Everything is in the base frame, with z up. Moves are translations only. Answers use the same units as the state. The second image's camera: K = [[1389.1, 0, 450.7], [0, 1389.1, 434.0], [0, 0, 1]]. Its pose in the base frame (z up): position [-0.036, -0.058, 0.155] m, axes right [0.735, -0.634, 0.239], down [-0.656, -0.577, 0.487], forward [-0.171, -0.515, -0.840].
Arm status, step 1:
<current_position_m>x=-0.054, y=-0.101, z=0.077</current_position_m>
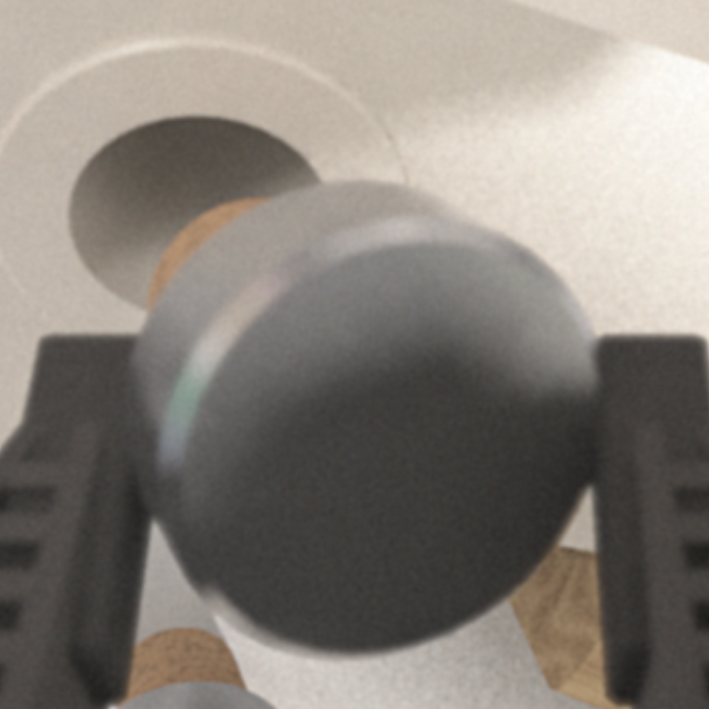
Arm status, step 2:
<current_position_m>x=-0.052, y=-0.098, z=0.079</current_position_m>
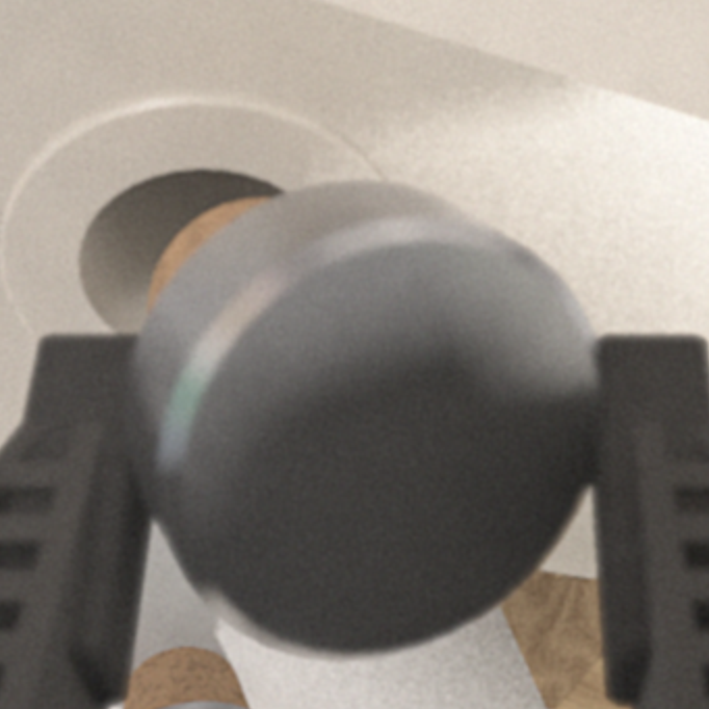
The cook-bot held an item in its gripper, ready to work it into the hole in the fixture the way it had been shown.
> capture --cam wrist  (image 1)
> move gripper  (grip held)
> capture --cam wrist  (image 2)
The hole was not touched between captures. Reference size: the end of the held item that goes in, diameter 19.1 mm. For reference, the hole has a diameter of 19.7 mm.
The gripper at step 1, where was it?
x=-0.054, y=-0.101, z=0.077
